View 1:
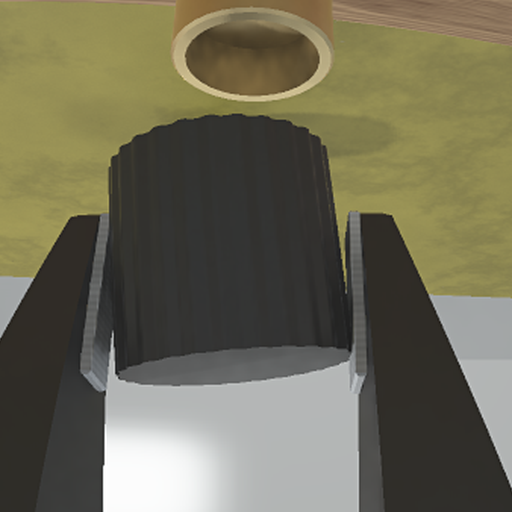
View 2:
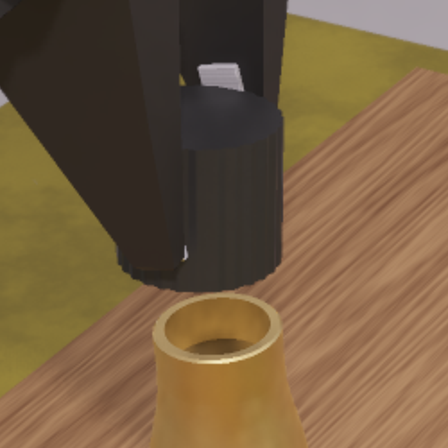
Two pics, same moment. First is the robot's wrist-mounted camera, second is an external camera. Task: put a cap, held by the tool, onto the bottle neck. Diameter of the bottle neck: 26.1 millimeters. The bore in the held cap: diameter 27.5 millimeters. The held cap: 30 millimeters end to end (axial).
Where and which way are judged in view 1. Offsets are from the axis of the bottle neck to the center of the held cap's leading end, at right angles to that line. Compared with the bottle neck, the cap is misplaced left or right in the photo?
Left
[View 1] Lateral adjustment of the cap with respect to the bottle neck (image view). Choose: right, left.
Right
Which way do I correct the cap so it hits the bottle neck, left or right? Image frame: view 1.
right
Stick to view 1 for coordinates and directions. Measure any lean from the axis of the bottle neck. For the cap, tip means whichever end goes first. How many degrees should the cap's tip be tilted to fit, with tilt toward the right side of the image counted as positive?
6°
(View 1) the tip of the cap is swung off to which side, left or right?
left
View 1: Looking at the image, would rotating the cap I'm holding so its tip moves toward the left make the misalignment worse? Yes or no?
Yes
